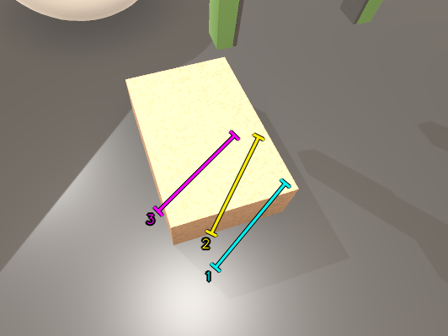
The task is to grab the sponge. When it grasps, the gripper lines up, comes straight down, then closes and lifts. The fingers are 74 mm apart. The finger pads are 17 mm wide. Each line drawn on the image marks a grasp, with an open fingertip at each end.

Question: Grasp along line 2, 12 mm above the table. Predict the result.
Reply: A finger hits the sponge on the way in.
